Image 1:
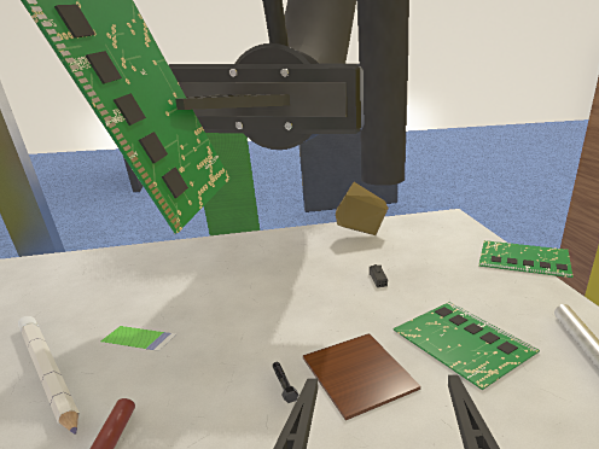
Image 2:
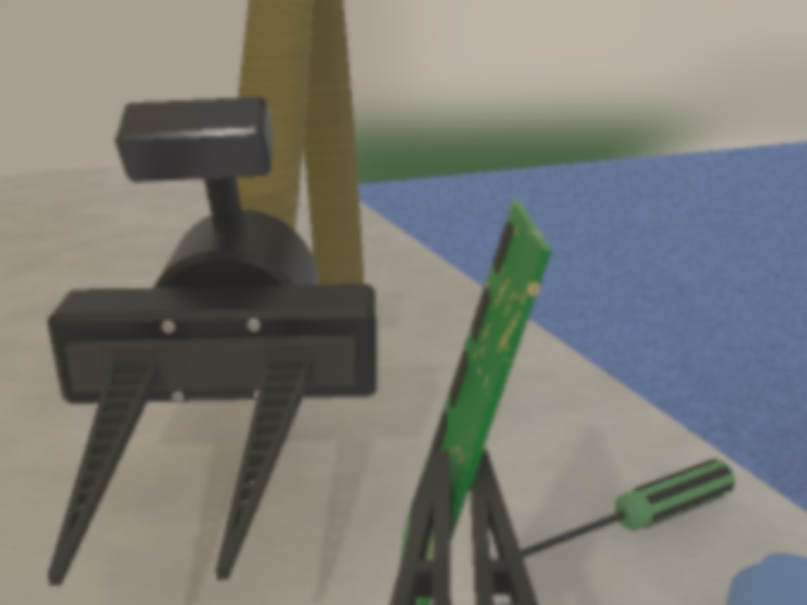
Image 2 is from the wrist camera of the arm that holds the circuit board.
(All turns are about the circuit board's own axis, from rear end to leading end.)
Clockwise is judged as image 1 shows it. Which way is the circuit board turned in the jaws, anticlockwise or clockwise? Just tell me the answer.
anticlockwise
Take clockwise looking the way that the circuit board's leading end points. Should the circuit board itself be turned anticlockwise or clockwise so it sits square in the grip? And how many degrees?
19 degrees anticlockwise
